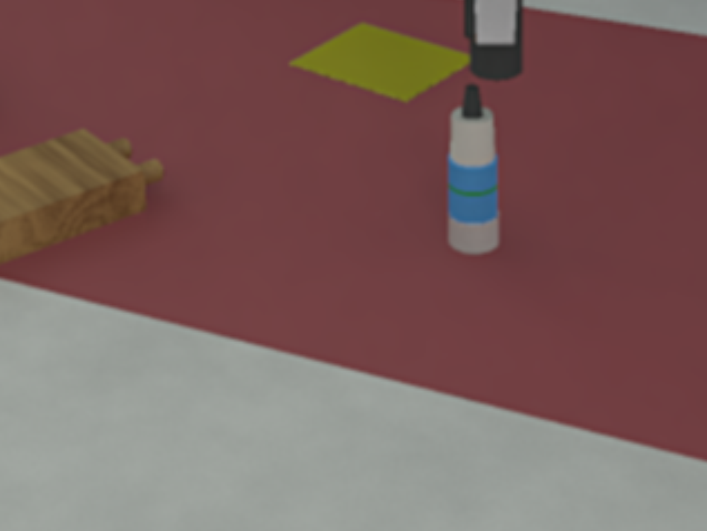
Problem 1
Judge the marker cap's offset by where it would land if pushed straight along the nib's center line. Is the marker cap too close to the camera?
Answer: No.
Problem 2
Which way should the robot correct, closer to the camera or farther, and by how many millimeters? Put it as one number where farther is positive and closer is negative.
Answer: -2.6 mm
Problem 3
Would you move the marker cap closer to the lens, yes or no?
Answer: Yes
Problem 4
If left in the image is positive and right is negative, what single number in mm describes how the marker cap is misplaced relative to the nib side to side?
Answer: -7.4 mm
